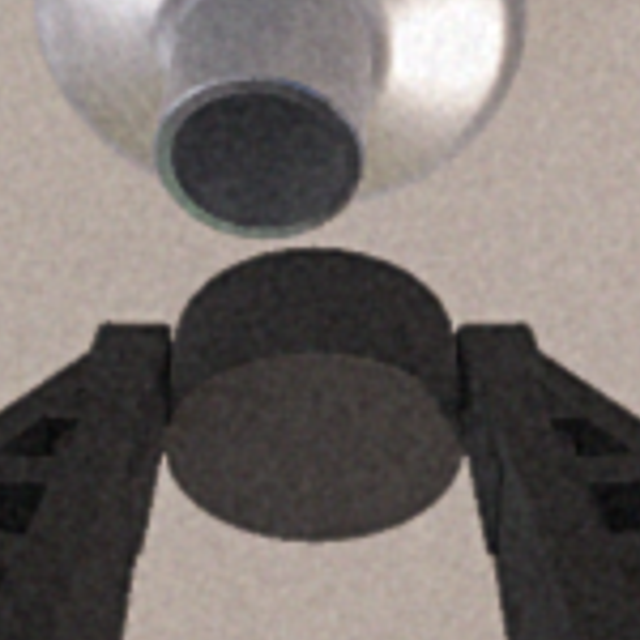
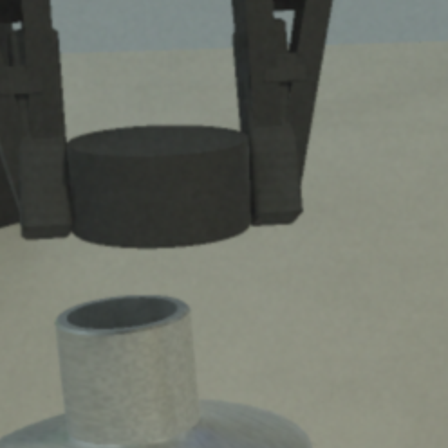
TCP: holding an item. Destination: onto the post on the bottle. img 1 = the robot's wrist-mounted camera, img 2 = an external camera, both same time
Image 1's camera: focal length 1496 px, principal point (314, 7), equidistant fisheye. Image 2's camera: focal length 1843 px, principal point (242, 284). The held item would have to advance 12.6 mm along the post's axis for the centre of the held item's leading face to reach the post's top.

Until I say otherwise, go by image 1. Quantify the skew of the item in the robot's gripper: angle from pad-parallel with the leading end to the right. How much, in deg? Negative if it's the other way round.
0

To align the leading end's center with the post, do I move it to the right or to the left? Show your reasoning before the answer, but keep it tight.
Leading end at (314, 346), post at (257, 163)
Gap along the axis ≈ 12.6 mm
Pushed straight on, it lands at (322, 241)
Its miss has a component of 72.8 px to the right
Scale that way ≈ 11.88 px/mm
Offset = 72.8 / 11.88 = 6.1 mm
Final answer: Left

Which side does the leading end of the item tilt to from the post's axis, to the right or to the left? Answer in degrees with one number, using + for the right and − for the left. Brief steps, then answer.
Leading end at (314, 346)
10 mm back along its center line: (314, 442)
If it were straight, that would be at (306, 442)
The difference has a component of 7.5 px to the right
At about 13.39 px/mm, that's 7.5 / 13.39 = 0.6 mm
Its back end leans asin(0.6 / 10) = 3° that way, so its leading end points to the left
Final answer: -3

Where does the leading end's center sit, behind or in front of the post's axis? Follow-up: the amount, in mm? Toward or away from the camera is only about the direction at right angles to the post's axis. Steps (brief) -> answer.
Image 1: leading end at (314, 346), post at (257, 163)
Image 2: leading end at (161, 228), post at (122, 312)
Let g be the gap along the axis, d the offset away from image 1's camera, and s the offset to the right in image 1
s ≈ 6.1 mm
In image 1 it looks 13.9 mm out along the axis: 0.64 g + 0.77 d - 0.03 s = 13.9
In image 2 it looks 10.0 mm out along the axis: 0.96 g - 0.27 d - 0.01 s = 10.0
Solving: g = 12.7 mm, d = 7.8 mm
Final answer: 7.8 mm behind
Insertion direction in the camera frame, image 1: [0.06, -0.55, 0.83]
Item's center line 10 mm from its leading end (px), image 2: (158, 149)
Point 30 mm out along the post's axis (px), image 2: (98, 85)
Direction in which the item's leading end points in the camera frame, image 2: [0.03, 0.97, 0.25]
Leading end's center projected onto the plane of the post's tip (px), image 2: (170, 324)

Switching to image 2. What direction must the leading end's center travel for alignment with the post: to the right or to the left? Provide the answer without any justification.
Left

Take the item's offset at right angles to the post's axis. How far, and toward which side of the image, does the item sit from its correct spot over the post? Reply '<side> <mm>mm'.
right 6.0mm
